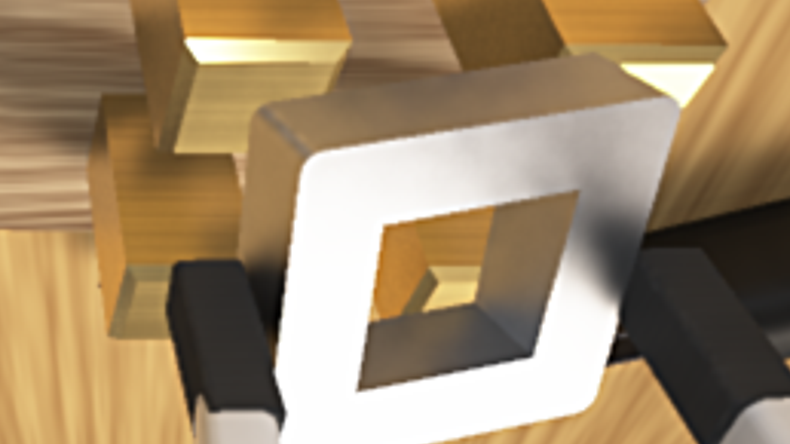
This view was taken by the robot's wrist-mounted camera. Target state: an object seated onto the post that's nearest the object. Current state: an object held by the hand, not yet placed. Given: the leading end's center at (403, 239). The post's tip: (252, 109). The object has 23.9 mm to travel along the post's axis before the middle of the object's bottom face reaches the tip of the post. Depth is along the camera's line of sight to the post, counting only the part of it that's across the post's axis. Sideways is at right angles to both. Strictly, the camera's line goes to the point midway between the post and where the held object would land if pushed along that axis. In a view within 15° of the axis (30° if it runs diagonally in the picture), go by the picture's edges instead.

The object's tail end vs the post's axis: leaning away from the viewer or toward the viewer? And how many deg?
Toward, 14°
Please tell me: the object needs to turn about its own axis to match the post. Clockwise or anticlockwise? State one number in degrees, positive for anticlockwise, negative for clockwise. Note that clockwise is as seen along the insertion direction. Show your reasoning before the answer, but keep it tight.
Across its leading end, its midline runs from (234, 269) to (563, 210)
Matched to the post, that would run from (235, 262) to (561, 217)
So it's rolled about 2° anticlockwise
So: -2
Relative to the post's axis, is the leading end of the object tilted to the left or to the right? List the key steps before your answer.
Leading end at (403, 239)
10 mm back along its center line: (449, 282)
If it were straight, that would be at (425, 304)
The difference has a component of 28.8 px to the right
At about 8.83 px/mm, that's 28.8 / 8.83 = 3.3 mm
Its tail end leans asin(3.3 / 10) = 19° that way, so its leading end points to the left
So: Left
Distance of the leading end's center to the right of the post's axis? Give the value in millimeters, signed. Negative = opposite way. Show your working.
Leading end at (403, 239), post at (252, 109)
Gap along the axis ≈ 23.9 mm
Pushed straight on, it lands at (357, 104)
Its miss has a component of 102.8 px to the right
Scale that way ≈ 7.44 px/mm
Offset = 102.8 / 7.44 = 13.8 mm
So: 13.8
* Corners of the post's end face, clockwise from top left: (199, 60), (337, 62), (299, 153), (173, 152)
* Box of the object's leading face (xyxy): [221, 49, 605, 409]
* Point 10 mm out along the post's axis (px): (265, 162)
